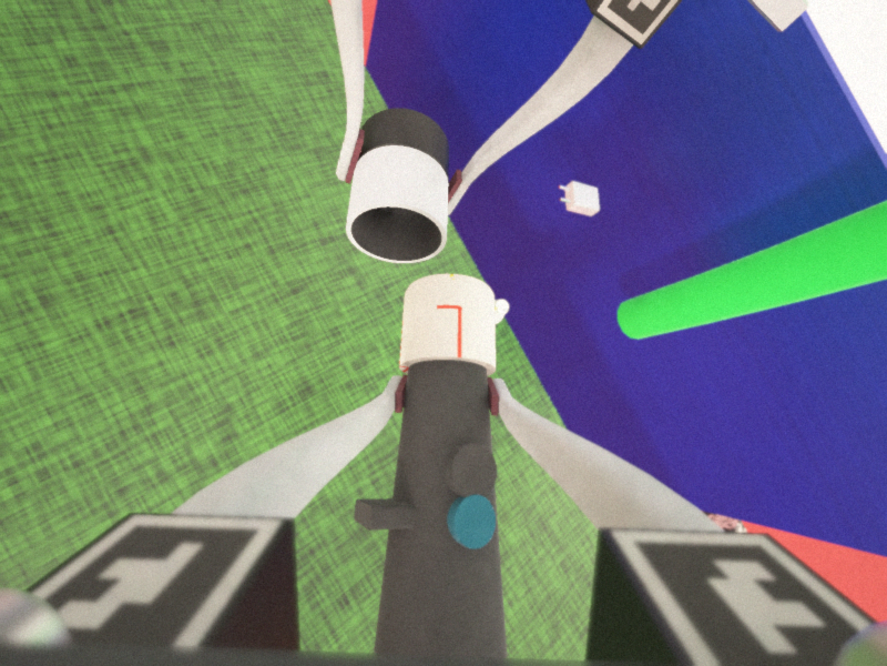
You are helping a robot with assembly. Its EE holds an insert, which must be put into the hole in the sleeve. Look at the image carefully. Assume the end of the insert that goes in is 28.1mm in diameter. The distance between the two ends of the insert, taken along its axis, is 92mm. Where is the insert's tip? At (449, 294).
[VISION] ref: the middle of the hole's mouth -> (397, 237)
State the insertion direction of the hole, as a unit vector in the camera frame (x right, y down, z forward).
[0.03, -0.94, 0.34]
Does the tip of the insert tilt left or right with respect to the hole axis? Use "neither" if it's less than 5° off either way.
neither
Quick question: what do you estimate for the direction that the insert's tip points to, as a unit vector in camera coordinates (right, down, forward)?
[0.03, -0.94, 0.34]
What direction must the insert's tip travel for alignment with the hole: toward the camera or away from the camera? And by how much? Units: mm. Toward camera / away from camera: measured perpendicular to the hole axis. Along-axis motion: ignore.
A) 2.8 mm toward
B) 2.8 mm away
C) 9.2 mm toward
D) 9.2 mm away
B
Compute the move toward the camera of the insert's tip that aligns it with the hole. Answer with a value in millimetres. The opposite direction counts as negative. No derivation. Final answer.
-2.8
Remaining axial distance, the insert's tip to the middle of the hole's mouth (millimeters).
21.9 mm
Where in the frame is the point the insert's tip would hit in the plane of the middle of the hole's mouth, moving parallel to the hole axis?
(450, 236)
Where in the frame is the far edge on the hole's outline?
(398, 260)
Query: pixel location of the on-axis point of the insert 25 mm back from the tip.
(447, 372)
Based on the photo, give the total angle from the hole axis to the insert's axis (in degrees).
0
